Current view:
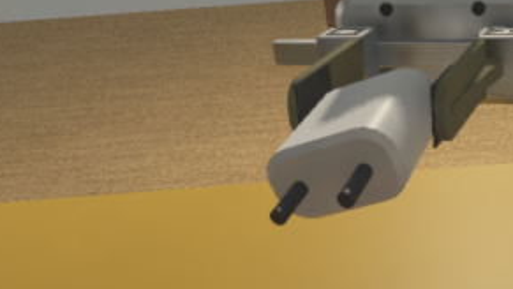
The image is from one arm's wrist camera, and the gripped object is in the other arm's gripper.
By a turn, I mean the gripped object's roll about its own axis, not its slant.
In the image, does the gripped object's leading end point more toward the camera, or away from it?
toward

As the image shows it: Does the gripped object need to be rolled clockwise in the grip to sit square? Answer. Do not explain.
yes

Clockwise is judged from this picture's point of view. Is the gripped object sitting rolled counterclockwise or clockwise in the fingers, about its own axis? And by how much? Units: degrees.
counterclockwise, 18 degrees
